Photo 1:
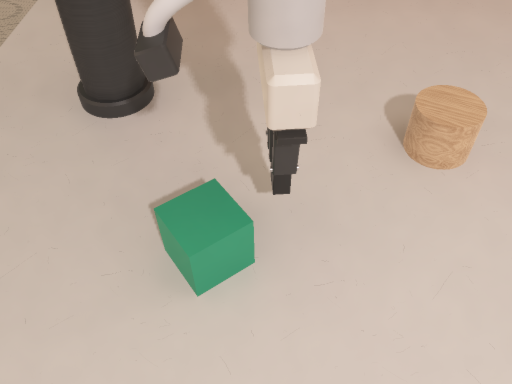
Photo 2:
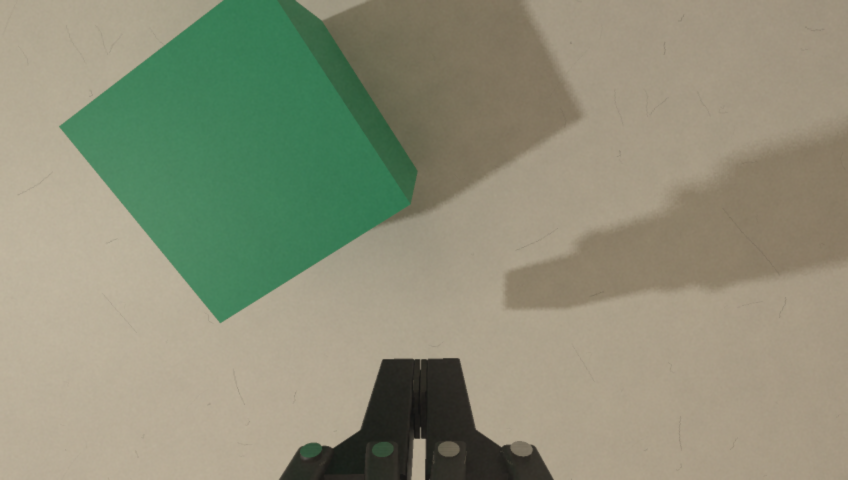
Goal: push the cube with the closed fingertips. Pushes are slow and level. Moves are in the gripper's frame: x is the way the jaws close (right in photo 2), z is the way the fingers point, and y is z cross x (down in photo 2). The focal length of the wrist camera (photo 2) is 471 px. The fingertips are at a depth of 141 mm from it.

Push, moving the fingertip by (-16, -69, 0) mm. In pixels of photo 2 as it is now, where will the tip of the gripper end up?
(352, 148)

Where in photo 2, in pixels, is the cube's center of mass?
(277, 153)

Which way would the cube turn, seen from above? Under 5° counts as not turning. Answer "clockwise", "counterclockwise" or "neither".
counterclockwise

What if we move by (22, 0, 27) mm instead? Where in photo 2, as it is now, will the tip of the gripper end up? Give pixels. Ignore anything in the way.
(485, 338)

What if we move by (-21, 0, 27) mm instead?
(365, 338)
